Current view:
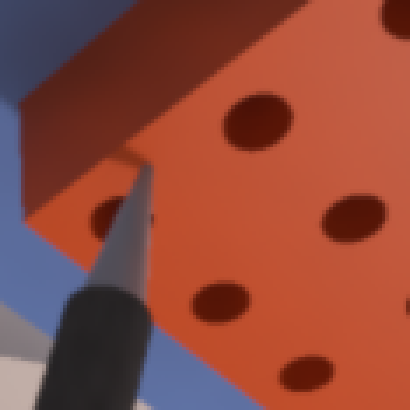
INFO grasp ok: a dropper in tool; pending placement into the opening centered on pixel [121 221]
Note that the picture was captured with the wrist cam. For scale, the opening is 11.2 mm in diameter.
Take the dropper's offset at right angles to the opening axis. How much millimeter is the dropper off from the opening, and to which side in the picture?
5.6 mm to the right

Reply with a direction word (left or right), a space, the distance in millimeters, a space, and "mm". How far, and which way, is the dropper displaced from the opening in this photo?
right 5.6 mm

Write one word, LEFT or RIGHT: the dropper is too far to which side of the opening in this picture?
RIGHT

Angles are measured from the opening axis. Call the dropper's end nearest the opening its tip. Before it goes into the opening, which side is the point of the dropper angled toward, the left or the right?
It's angled toward the right.

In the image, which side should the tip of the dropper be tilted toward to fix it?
Left

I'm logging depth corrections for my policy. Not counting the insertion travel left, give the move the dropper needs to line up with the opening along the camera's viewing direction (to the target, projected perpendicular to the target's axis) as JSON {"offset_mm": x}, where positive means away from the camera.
{"offset_mm": 10.7}

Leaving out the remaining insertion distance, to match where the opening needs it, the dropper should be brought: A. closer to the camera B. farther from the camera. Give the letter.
B

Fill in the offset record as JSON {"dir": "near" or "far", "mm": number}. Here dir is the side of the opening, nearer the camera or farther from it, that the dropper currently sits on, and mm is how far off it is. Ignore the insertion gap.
{"dir": "near", "mm": 10.7}
